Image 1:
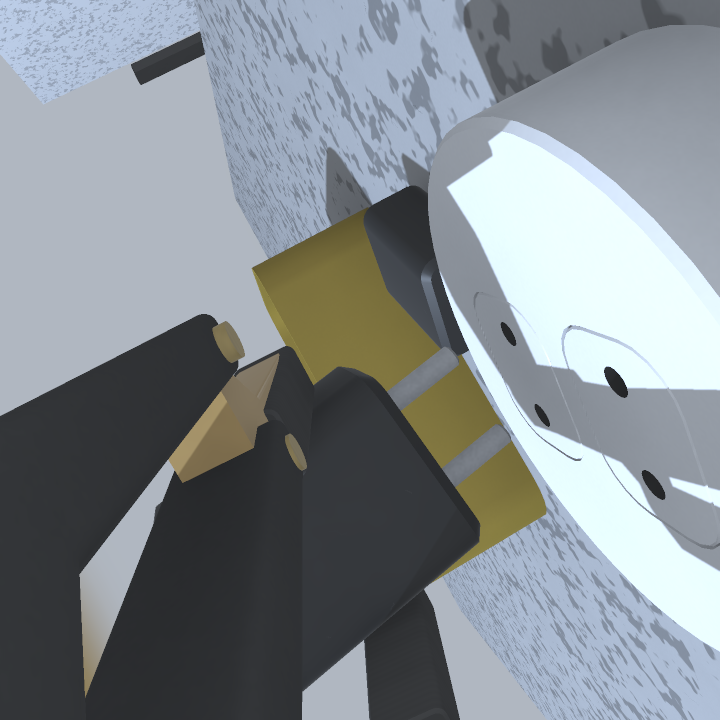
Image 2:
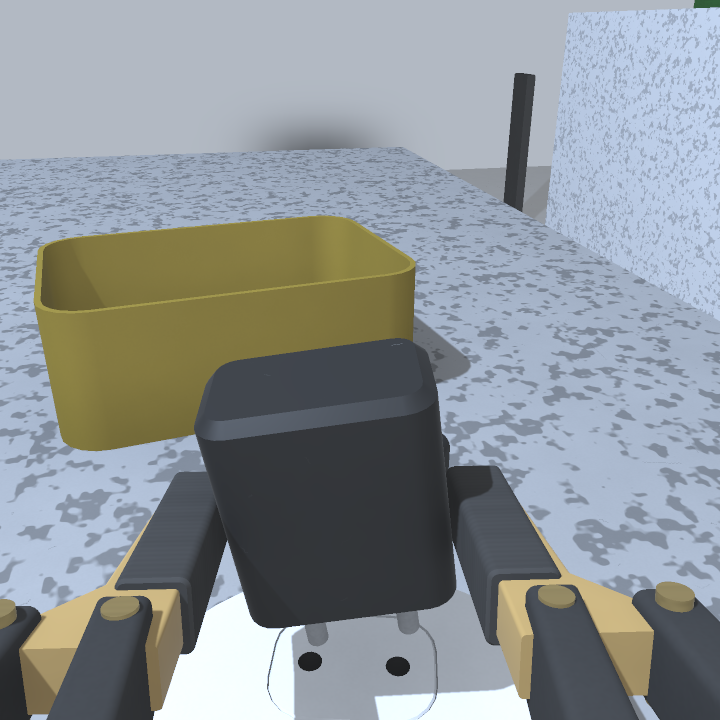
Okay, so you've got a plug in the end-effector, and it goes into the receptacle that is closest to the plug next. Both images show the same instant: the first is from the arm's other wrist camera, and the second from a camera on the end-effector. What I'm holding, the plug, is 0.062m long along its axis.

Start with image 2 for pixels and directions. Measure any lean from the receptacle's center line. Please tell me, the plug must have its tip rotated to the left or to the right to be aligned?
To the left.
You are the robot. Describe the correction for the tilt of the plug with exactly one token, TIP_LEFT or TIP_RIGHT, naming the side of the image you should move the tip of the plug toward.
TIP_LEFT
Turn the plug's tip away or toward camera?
toward
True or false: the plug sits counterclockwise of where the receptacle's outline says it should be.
True.
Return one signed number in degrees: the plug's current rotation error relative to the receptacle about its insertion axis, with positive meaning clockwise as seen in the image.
-5.9
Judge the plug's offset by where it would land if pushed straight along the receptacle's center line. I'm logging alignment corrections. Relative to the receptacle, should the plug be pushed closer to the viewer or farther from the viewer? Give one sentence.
It should be pushed farther from the viewer.
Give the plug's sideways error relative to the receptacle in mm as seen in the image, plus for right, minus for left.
+2.1 mm
